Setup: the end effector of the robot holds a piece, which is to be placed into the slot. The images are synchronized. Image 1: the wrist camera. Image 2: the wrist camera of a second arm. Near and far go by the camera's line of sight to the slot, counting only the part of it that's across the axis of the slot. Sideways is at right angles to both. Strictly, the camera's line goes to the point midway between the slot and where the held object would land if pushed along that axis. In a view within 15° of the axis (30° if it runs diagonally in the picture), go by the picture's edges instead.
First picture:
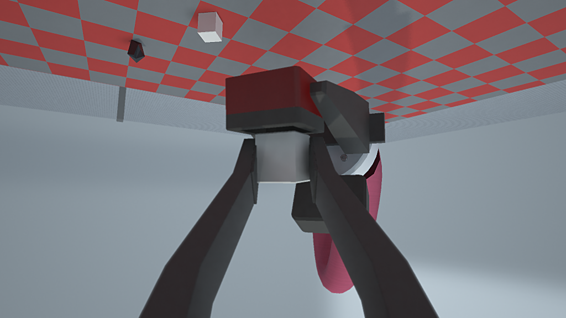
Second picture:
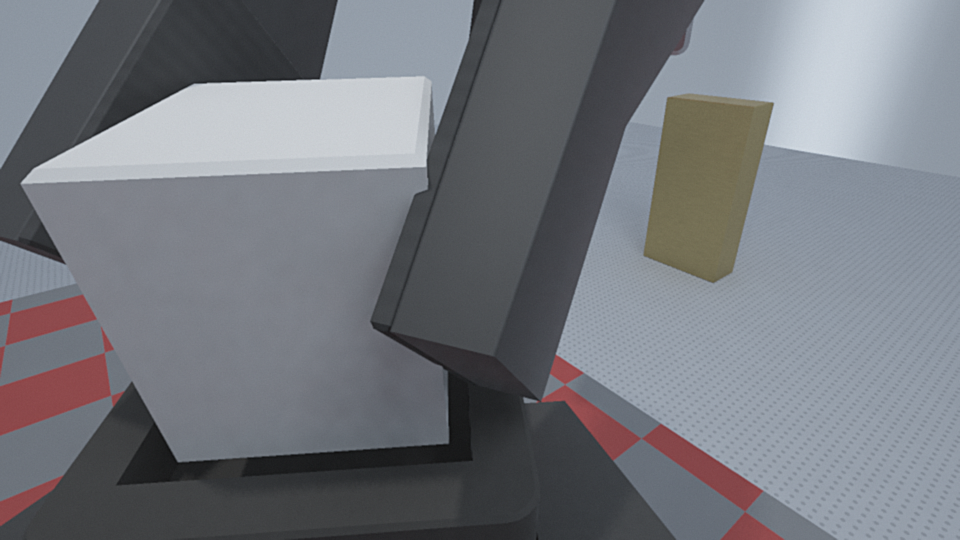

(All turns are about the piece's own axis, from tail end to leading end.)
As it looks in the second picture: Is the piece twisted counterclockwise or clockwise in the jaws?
counterclockwise
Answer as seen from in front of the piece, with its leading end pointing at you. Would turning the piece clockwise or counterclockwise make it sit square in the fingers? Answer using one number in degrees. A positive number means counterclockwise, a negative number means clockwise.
24
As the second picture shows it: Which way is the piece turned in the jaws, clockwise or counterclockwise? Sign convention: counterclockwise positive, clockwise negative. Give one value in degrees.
24
